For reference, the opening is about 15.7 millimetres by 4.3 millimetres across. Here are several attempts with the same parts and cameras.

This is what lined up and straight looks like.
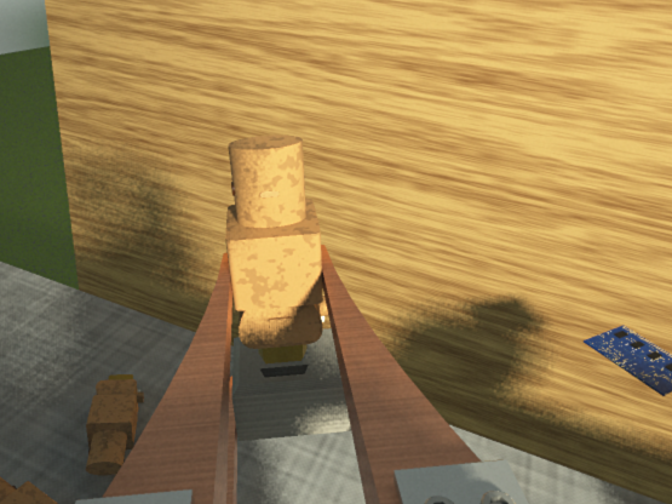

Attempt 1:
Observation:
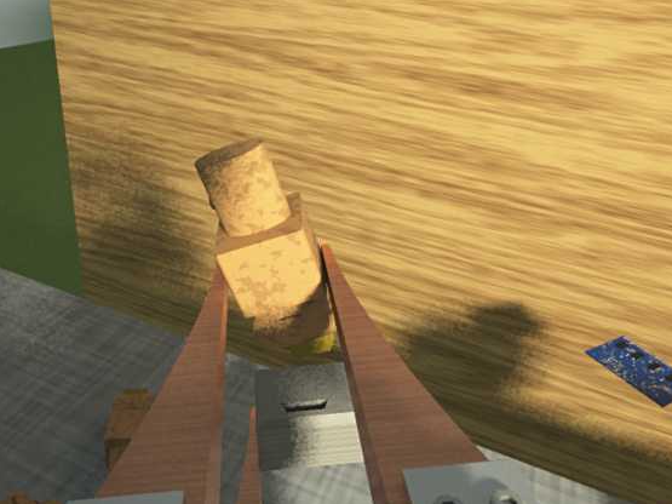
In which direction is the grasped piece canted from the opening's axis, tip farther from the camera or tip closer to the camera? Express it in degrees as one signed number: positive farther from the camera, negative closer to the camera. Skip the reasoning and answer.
2
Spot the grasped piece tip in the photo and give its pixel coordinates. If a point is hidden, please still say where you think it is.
(312, 350)
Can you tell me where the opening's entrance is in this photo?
(305, 405)
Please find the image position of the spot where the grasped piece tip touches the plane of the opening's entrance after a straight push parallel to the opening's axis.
(315, 404)

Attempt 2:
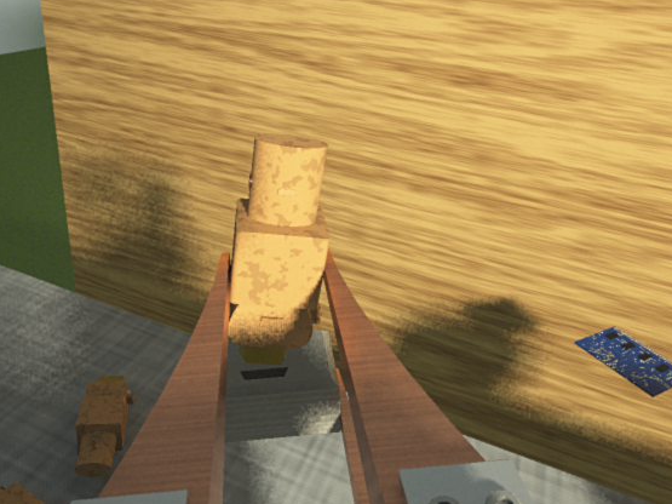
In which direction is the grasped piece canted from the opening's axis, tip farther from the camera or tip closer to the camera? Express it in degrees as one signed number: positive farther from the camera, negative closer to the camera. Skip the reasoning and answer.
-1
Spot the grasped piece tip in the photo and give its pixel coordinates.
(262, 360)
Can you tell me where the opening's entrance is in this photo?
(264, 373)
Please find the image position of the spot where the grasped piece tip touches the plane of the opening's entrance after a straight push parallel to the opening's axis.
(264, 377)

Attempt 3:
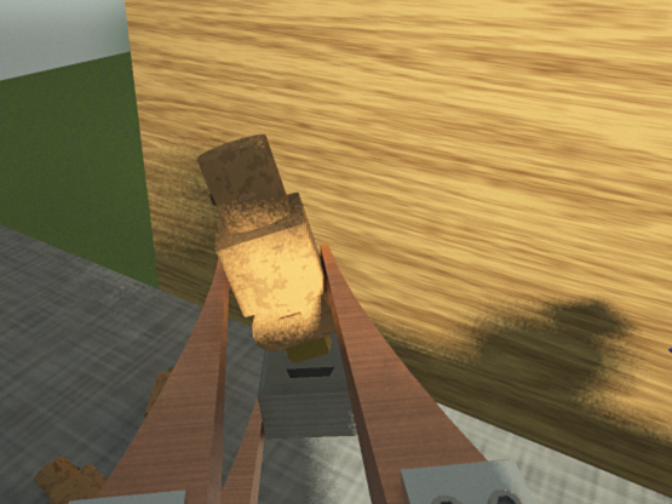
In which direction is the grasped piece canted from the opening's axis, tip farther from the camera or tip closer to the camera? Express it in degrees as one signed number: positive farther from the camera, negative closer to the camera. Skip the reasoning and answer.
-1
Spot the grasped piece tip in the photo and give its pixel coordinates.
(310, 355)
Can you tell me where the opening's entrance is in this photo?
(310, 372)
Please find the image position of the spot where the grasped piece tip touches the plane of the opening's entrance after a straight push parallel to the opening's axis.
(313, 375)

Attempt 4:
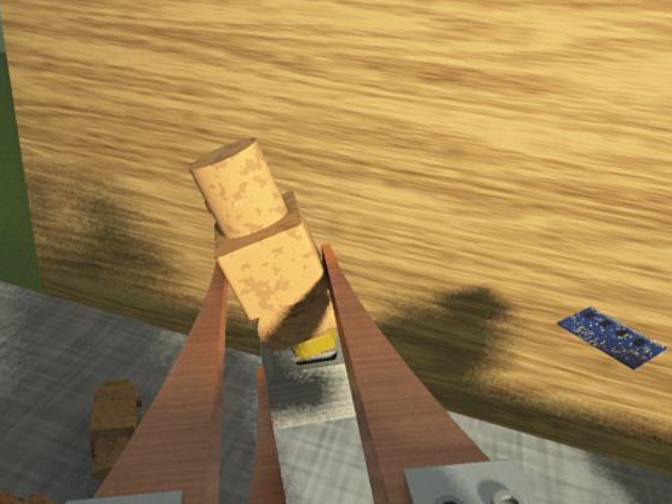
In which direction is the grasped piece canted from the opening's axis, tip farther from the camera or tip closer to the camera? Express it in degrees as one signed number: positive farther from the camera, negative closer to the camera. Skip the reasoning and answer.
2
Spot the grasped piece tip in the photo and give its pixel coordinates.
(317, 350)
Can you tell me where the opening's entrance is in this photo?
(315, 358)
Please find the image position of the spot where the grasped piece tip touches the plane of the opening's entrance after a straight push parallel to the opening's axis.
(317, 368)
